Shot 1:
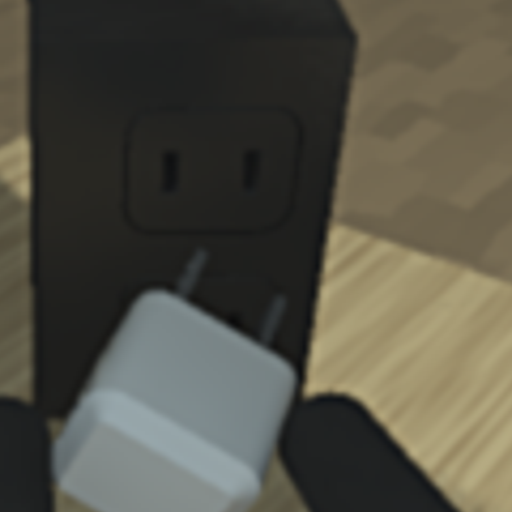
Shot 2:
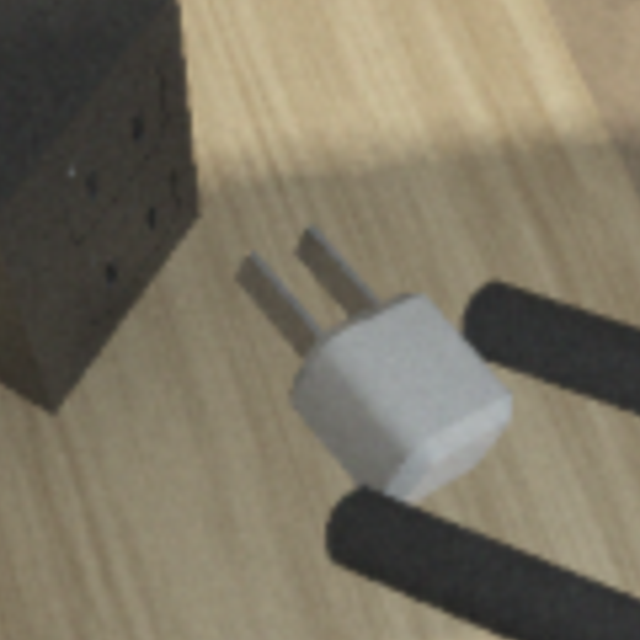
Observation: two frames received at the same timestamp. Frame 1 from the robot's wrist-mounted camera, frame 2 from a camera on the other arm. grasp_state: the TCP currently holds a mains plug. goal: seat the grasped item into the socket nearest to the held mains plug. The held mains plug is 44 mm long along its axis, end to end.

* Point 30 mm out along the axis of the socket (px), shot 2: (277, 243)
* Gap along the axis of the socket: 29.2 mm
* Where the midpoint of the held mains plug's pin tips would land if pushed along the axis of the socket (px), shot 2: (117, 165)
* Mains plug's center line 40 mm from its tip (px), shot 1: (153, 468)
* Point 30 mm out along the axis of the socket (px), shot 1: (234, 273)
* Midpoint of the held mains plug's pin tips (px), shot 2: (273, 249)
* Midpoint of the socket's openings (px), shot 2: (115, 156)
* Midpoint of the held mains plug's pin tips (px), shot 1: (232, 288)

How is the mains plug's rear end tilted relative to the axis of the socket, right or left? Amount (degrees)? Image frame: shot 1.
Left, 20.2°

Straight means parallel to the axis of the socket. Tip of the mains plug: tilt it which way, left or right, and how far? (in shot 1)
20.2° to the left

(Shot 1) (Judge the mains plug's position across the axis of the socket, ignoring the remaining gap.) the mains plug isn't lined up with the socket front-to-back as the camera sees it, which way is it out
back, away from the camera

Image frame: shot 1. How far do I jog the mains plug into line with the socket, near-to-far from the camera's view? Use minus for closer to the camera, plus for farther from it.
-2.9 mm
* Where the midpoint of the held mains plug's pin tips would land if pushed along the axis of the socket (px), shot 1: (209, 189)

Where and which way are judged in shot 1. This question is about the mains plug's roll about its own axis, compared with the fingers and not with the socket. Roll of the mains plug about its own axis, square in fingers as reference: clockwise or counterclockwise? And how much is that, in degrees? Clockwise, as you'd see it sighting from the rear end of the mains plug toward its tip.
Clockwise, 23.6°
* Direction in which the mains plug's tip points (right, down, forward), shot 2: [-0.61, -0.75, 0.25]
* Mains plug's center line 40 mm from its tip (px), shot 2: (437, 443)

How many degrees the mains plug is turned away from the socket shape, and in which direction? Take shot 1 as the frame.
24.0° clockwise

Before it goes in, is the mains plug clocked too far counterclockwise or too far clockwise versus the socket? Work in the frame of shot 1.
clockwise
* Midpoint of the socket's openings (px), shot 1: (210, 172)

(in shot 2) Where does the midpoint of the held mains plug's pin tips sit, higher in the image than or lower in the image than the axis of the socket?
Lower

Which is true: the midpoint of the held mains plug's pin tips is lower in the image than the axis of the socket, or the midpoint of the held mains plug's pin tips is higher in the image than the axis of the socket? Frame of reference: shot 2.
Lower
